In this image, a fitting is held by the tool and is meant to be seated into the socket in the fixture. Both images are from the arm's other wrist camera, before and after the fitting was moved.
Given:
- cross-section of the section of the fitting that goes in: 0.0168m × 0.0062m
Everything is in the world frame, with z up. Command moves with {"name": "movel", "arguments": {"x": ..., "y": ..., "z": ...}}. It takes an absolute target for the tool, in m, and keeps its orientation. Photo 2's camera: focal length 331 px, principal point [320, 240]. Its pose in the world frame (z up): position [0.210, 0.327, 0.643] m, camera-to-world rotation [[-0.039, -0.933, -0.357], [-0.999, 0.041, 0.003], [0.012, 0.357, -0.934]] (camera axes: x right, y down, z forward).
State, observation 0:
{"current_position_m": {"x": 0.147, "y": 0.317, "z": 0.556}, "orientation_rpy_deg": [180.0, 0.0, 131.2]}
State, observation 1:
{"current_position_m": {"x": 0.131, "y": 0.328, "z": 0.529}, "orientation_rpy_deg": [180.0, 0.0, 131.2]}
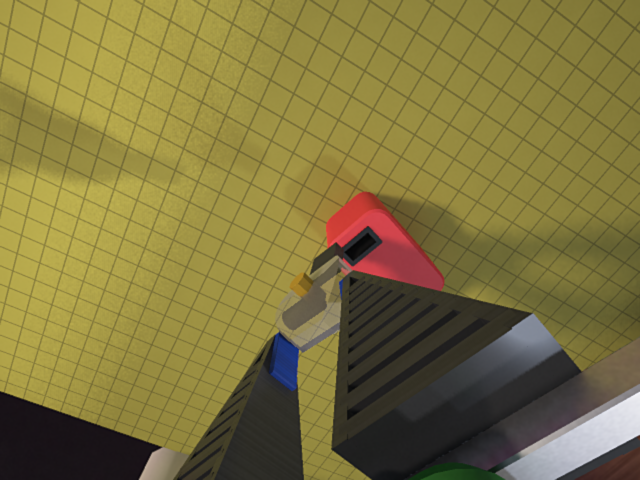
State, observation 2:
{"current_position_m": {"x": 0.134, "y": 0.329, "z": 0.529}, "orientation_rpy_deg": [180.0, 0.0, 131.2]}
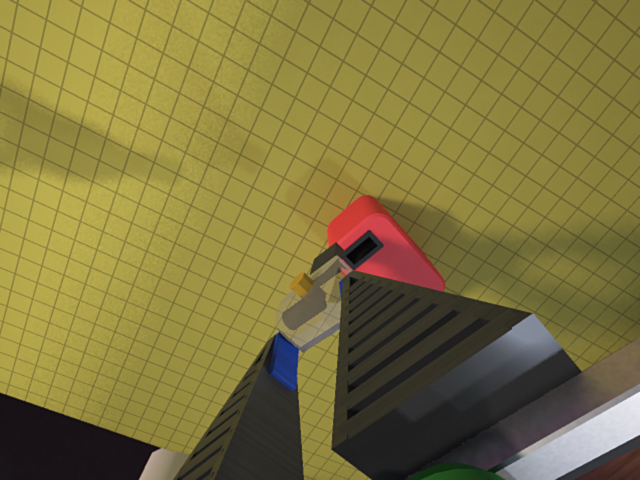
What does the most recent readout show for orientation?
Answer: [180.0, 0.0, 131.2]
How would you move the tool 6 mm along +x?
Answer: {"name": "movel", "arguments": {"x": 0.140, "y": 0.329, "z": 0.529}}
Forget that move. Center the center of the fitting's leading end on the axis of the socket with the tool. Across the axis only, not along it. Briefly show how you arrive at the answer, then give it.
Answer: Now at {"x": 0.134, "y": 0.329, "z": 0.529}
Move by {"x": -0.008, "y": -0.021, "z": 0.000}
x: 0.134 - 0.008 = 0.126
y: 0.329 - 0.021 = 0.308
z: 0.529 + 0.000 = 0.529
=> {"name": "movel", "arguments": {"x": 0.126, "y": 0.308, "z": 0.529}}
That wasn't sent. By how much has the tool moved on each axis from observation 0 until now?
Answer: {"x": -0.013, "y": 0.012, "z": -0.027}
